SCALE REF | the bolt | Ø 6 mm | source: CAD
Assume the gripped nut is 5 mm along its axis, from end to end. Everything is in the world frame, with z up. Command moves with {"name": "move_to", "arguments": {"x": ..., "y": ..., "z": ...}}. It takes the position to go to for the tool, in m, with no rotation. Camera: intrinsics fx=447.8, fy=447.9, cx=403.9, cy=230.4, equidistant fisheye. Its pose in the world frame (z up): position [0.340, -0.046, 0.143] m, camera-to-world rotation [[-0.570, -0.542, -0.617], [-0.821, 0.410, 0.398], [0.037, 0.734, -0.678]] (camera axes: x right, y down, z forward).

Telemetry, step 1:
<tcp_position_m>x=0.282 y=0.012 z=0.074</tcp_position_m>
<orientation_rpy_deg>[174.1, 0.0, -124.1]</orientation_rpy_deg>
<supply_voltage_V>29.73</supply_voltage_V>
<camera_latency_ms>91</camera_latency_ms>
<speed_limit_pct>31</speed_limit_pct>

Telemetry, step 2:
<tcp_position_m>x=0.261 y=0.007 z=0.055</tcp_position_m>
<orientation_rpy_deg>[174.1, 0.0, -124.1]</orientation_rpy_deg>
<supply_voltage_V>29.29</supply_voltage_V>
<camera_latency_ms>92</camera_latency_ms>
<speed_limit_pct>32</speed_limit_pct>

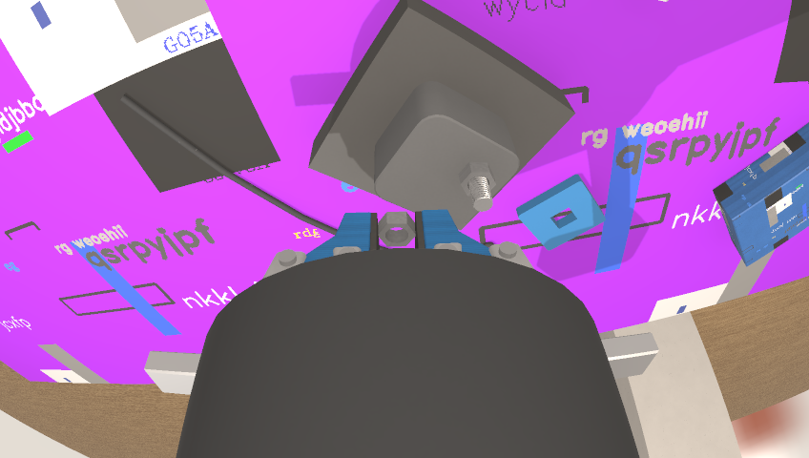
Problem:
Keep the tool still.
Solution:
{"name": "move_to", "arguments": {"x": 0.261, "y": 0.007, "z": 0.055}}
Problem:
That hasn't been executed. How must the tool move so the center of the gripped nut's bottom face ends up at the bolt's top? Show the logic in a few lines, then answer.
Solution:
Now at x=0.261 y=0.007 z=0.055
Move by x=-0.009 y=-0.024 z=0.000
x: 0.261 - 0.009 = 0.252
y: 0.007 - 0.024 = -0.017
z: 0.055 + 0.000 = 0.055
=> {"name": "move_to", "arguments": {"x": 0.252, "y": -0.017, "z": 0.055}}
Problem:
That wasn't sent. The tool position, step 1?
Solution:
x=0.282 y=0.012 z=0.074
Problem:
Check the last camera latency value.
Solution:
92 ms
